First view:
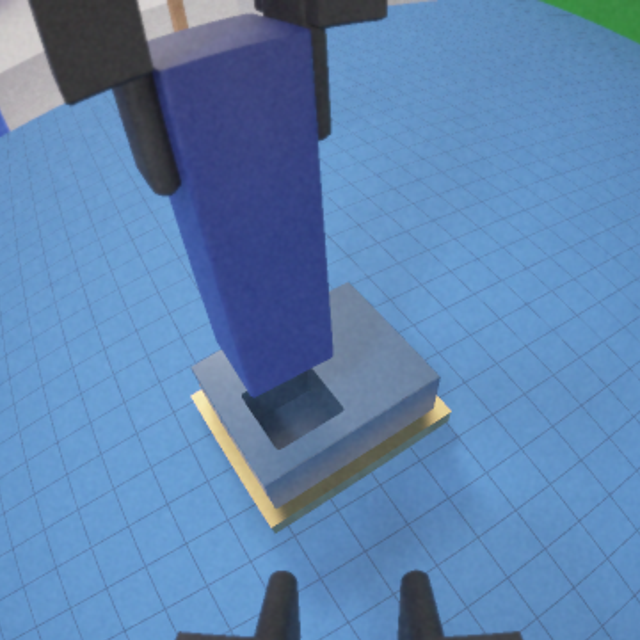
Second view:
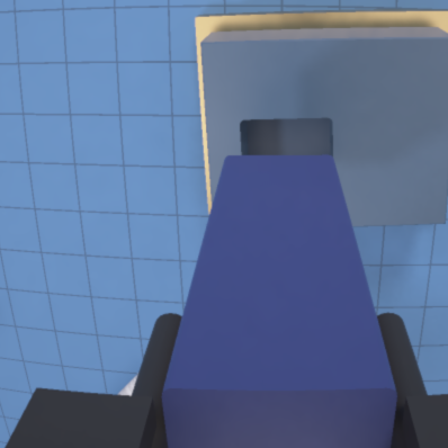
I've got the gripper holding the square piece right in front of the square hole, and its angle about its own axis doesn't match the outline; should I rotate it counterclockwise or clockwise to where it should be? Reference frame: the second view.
Rotate it 2° counterclockwise.

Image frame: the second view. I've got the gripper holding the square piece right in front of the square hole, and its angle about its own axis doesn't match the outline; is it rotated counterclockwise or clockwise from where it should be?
It's rotated 2° clockwise from where it should be.

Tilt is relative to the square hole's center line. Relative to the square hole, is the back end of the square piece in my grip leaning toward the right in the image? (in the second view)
Yes

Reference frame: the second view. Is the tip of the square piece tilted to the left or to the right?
The tip is tilted to the left.

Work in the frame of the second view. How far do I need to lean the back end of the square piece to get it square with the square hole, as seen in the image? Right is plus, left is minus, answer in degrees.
-2°

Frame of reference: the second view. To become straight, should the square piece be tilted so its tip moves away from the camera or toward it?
It should be tilted so its tip moves toward the camera.

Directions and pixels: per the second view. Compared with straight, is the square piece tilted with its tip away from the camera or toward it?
It's tilted with its tip away from the camera.

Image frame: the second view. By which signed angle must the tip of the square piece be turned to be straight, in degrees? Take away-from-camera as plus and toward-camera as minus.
-2°

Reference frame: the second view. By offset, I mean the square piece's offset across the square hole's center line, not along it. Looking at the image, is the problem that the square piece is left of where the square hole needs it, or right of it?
It's left of it.
